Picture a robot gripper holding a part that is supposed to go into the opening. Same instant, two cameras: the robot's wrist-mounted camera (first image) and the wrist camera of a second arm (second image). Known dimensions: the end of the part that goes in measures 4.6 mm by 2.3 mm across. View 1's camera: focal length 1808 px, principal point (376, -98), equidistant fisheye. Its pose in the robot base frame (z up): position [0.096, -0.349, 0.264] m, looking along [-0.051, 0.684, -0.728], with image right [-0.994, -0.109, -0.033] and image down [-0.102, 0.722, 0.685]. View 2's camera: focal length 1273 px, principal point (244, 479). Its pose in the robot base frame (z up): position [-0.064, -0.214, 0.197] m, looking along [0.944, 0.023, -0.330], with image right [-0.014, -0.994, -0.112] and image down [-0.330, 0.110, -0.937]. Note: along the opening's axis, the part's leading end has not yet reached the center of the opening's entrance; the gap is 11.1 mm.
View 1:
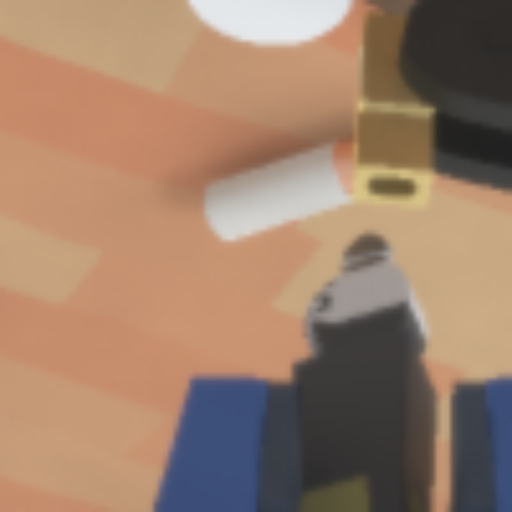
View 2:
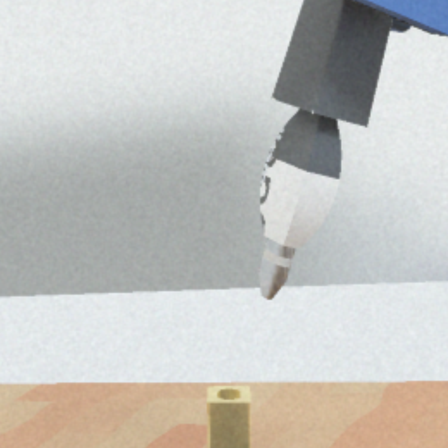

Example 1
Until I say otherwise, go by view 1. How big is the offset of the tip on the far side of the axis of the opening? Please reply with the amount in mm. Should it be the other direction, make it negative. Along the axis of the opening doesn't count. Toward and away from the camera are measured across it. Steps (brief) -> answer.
View 1: tip at (366, 237), opening at (392, 187)
View 2: tip at (266, 297), opening at (228, 394)
Let g be the gap along the axis, d the offset away from view 1's camera, and s the offset to the right in view 1
s ≈ -2.2 mm
In view 1 it looks 4.7 mm out along the axis: 0.72 g + 0.69 d + 0.01 s = 4.7
In view 2 it looks 4.5 mm across the axis (right is positive): -1.0 d + 0.09 s = 4.5
Solving: g = 11.1 mm, d = -4.7 mm
Answer: -4.7
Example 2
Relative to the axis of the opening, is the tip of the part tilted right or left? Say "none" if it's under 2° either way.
none
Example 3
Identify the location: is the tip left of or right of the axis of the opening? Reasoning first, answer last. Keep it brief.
Tip at (366, 237), opening at (392, 187)
Gap along the axis ≈ 11.1 mm
Pushed straight in, it lands at (370, 151)
Its miss has a component of 22.6 px left
Scale that way ≈ 10.42 px/mm
Offset = 22.6 / 10.42 = 2.2 mm
Answer: left
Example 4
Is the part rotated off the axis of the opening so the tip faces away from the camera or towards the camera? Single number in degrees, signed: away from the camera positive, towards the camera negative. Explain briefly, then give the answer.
If it were straight, the part would be seen about 48° from end-on
It's seen about 32° from end-on
Its tail end leans 48 - 32 = 16° towards the camera, so its tip points away from the camera
Answer: 16
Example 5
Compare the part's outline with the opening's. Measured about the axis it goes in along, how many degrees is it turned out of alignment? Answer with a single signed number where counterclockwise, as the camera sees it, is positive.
+27 degrees
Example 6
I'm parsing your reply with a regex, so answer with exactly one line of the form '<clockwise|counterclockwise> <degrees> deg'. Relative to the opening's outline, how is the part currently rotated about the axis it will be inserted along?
counterclockwise 27 deg
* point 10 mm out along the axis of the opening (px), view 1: (389, 263)
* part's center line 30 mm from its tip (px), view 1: (365, 444)
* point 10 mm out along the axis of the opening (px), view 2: (228, 311)
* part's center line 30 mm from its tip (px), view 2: (338, 41)
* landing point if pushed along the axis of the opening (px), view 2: (266, 388)
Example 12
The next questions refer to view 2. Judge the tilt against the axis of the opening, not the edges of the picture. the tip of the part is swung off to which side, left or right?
left
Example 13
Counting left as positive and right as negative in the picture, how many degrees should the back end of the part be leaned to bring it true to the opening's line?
16°
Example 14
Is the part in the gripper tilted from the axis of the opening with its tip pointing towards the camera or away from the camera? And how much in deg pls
0°
